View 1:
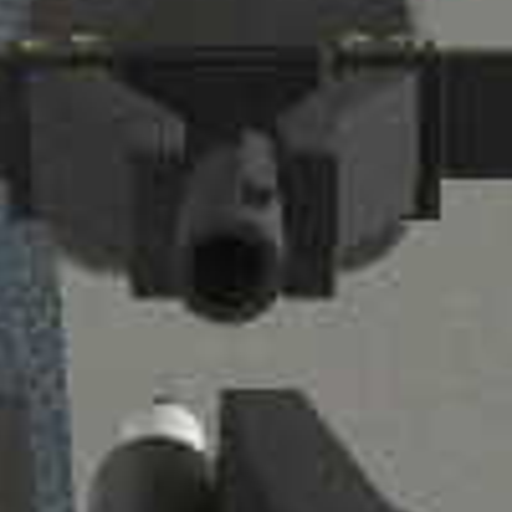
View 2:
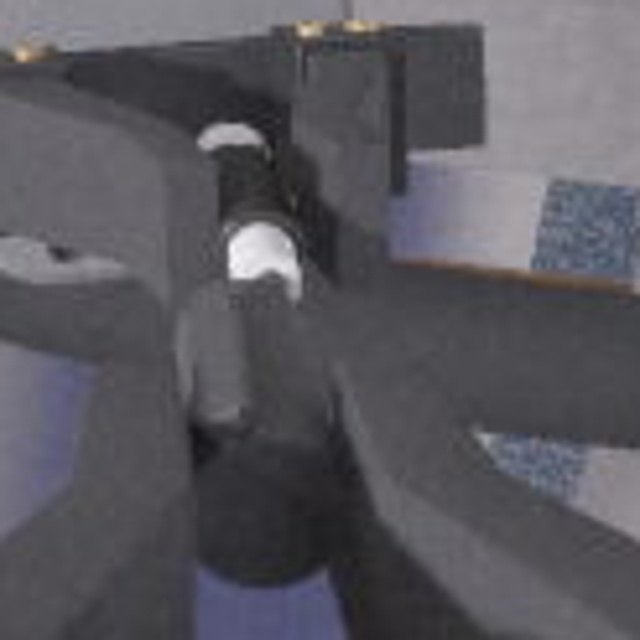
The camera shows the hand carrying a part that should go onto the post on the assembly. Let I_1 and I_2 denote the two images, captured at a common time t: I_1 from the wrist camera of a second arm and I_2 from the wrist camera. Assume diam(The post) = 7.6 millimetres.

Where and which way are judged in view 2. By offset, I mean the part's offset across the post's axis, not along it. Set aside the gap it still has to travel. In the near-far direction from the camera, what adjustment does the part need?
Move it farther from the camera.
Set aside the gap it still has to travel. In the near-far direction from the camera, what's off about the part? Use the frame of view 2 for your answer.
It's too near the camera.
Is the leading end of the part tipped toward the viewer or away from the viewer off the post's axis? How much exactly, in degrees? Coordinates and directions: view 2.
0°
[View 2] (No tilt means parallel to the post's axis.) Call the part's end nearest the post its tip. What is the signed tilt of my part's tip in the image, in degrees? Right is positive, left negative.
2°
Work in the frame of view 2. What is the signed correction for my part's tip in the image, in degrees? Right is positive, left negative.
-2°
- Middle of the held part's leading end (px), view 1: (227, 271)
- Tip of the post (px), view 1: (165, 408)
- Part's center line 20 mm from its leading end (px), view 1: (231, 221)
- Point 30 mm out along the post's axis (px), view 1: (174, 301)
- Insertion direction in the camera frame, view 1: [-0.16, 0.38, -0.91]
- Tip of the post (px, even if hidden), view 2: (277, 307)
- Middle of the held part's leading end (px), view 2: (241, 338)
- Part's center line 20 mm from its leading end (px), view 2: (254, 431)
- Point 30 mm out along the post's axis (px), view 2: (312, 419)
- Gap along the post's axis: 23.8 mm
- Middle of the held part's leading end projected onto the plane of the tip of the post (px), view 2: (222, 259)
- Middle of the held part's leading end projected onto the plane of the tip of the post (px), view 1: (229, 353)
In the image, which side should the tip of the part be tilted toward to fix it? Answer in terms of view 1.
Right
